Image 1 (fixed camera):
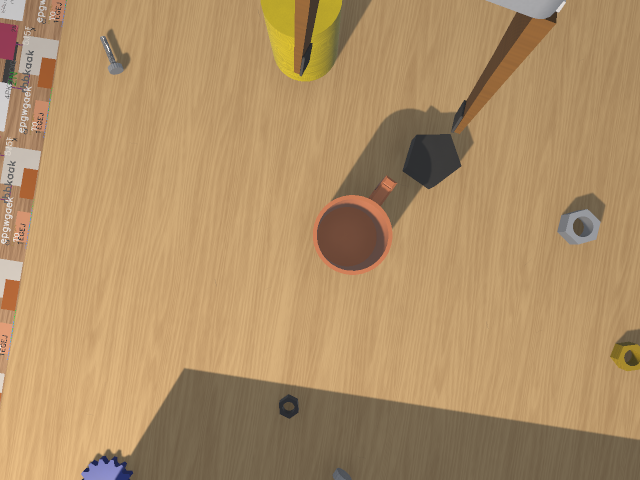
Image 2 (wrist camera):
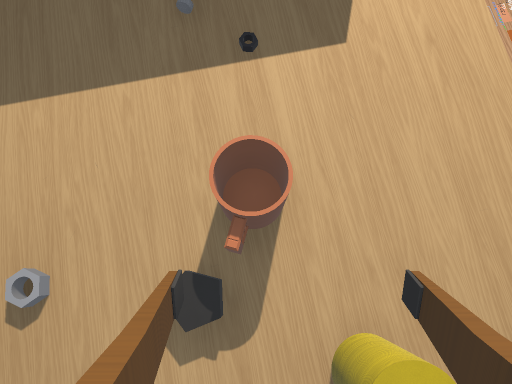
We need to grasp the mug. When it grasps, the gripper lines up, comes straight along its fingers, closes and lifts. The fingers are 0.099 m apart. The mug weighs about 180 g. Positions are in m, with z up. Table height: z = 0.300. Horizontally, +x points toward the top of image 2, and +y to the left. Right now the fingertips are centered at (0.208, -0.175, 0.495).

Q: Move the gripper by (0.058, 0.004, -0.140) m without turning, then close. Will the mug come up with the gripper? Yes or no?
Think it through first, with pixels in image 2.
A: Open fingertips: (214, 211) and (325, 211)
Their height above the table: 0.055 m
Way in: clear.
The fingers overlap it by 0.032 m from their tips.
Width at the pads: 0.011 m
Once gripped, the pads press on it head-on.
Weight: about 180 g
Center of mass: (250, 194)
The pads can hold that.
Answer: Yes

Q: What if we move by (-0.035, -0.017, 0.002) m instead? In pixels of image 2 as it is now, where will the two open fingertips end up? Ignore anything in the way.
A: (218, 369) and (453, 369)

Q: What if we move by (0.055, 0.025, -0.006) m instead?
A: (142, 171) and (338, 171)

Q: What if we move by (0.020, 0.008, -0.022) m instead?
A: (178, 243) and (366, 243)

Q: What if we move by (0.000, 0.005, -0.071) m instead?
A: (198, 280) and (349, 280)
